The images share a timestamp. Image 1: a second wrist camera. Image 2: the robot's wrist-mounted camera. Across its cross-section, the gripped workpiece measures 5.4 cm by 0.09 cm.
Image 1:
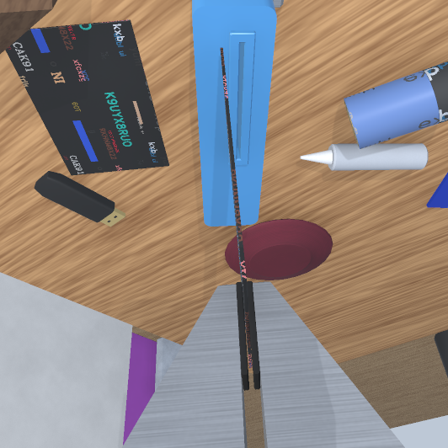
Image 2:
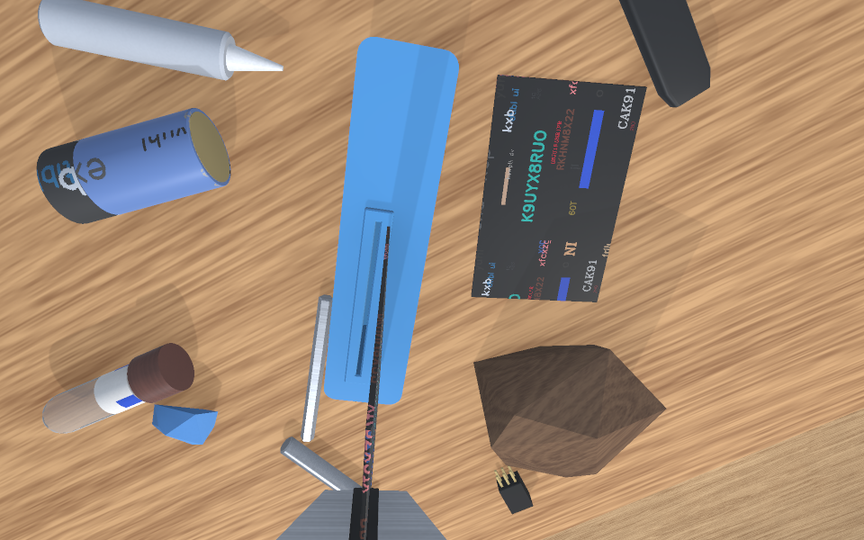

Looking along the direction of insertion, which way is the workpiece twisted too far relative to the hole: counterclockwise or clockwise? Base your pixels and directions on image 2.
counterclockwise
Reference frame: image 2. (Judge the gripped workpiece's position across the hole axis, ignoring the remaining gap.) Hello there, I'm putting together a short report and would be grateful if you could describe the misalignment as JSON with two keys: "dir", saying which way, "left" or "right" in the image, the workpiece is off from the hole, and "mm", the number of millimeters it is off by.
{"dir": "right", "mm": 5.2}
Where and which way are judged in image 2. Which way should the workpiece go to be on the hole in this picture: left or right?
left
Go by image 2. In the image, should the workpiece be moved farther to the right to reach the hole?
No
